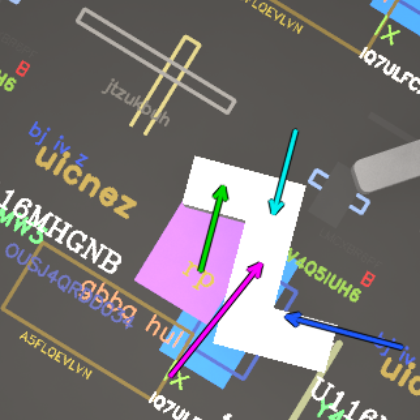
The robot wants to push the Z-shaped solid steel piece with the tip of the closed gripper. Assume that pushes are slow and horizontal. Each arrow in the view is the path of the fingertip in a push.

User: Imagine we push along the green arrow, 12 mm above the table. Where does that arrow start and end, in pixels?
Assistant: From (200, 270) to (222, 187)

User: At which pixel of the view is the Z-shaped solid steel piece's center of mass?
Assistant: (259, 264)

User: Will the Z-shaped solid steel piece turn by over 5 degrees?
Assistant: Yes.
